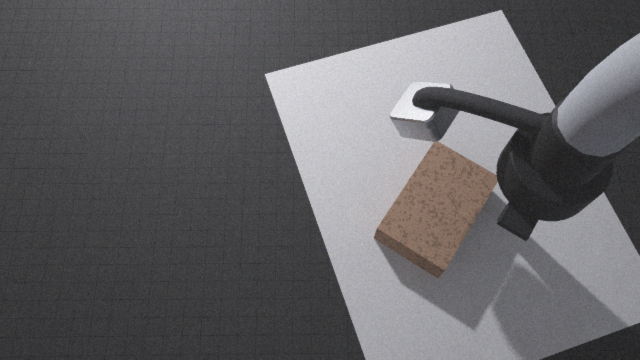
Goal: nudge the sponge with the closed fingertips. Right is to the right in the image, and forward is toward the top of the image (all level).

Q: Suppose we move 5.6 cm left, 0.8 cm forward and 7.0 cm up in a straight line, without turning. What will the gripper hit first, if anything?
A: Nothing
